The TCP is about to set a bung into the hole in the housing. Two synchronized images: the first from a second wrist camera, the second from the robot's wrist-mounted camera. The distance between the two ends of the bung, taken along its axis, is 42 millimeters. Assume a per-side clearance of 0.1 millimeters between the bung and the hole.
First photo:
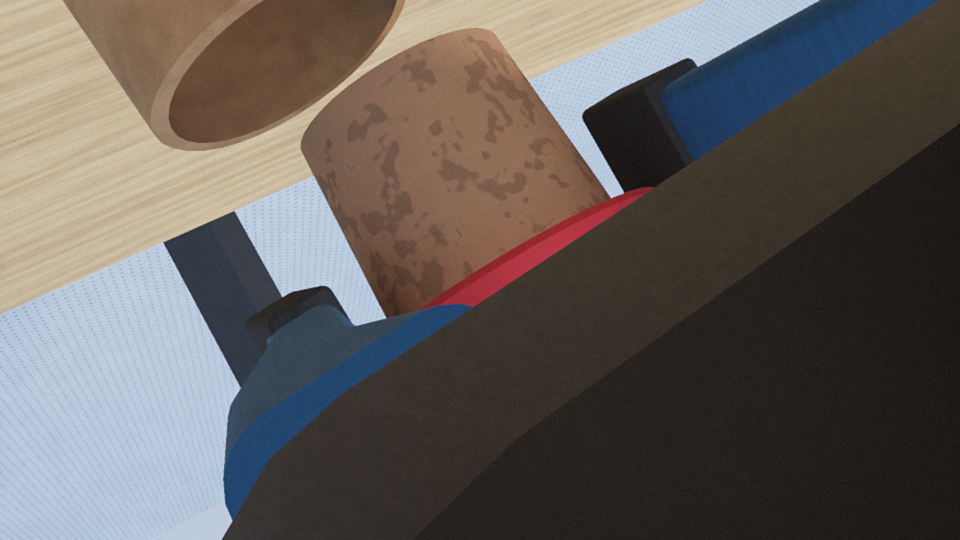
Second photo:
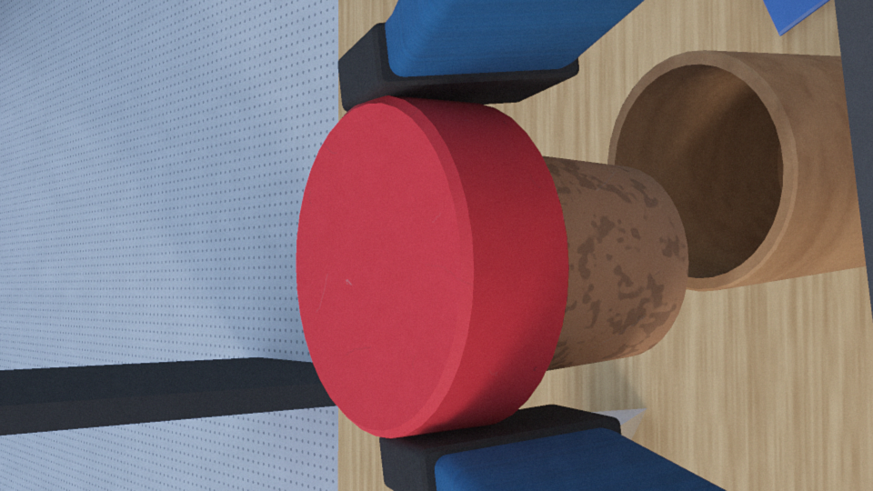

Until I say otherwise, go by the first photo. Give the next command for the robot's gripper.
Swing the bung's tail end 5° right, pivoting on its leading end. Move the bung 8.2 mm left and 12.8 mm to the near side. Then guide it straight in.
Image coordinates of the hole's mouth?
(287, 58)
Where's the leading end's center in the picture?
(400, 97)
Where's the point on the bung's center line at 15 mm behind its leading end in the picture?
(461, 197)
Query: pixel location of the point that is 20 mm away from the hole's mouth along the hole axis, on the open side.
(385, 195)
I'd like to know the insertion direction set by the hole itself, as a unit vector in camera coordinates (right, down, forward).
[-0.58, -0.80, 0.16]
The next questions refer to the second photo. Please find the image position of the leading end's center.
(616, 261)
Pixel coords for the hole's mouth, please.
(692, 172)
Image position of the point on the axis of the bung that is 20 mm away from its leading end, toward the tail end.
(509, 263)
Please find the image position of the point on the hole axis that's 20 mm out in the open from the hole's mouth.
(592, 178)
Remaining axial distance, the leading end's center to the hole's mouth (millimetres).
7.5 mm
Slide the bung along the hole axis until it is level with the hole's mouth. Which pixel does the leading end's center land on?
(651, 257)
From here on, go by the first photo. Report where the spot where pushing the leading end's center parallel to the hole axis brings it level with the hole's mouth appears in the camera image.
(366, 51)
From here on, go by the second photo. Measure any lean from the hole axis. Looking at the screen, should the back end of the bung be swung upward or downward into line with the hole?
downward
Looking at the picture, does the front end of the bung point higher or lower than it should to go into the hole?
lower
